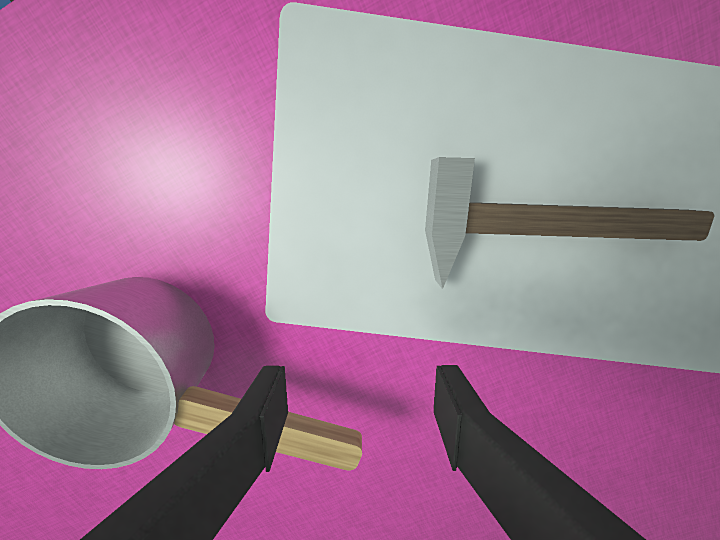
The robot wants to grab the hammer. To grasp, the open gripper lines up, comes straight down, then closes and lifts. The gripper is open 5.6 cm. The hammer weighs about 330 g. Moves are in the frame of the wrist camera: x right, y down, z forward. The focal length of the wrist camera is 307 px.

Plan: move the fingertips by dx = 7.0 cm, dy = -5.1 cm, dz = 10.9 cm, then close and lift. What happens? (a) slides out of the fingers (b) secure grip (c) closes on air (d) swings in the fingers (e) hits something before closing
b
